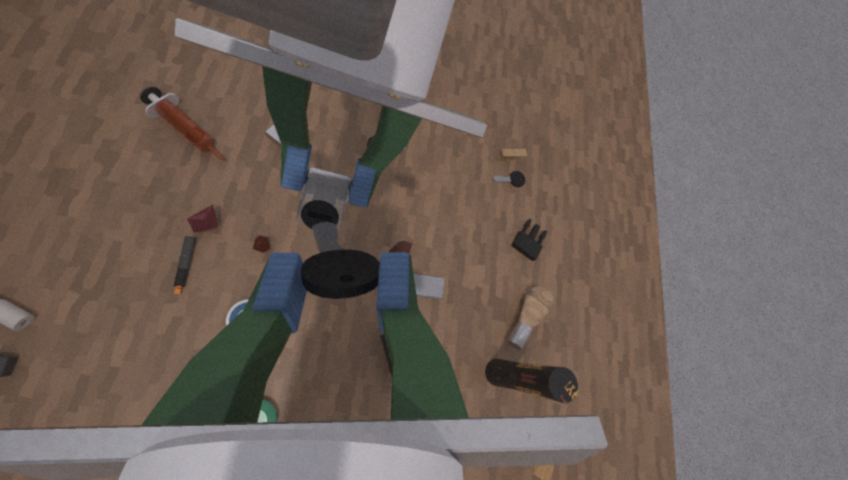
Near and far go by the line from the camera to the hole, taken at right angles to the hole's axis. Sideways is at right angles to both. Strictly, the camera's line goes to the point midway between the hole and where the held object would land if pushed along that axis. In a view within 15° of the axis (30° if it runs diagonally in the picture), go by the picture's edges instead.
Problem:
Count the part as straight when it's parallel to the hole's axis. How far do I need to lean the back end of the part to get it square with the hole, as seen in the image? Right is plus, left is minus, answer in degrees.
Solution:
-13°
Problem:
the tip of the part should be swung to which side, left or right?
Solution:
right
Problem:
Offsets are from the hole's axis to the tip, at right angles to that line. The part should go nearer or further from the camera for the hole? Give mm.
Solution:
Further, 4 mm.
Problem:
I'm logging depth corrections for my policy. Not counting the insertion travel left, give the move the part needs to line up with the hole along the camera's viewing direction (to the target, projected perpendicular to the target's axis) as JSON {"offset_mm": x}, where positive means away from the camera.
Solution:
{"offset_mm": 4}
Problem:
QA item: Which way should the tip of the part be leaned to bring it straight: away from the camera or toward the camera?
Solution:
The tip should be leaned 15° toward the camera.
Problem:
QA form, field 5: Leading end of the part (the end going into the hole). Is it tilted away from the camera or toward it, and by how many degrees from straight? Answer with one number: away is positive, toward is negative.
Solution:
15°
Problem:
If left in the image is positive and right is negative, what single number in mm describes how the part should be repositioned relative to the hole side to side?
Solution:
+2 mm
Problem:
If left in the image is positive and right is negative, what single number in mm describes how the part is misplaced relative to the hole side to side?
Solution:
-2 mm
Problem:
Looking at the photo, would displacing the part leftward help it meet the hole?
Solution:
Yes
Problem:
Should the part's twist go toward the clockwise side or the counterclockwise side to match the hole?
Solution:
clockwise
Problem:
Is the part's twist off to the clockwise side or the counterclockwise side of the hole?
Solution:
counterclockwise
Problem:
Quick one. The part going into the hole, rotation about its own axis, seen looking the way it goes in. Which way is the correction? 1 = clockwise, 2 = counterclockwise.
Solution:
1
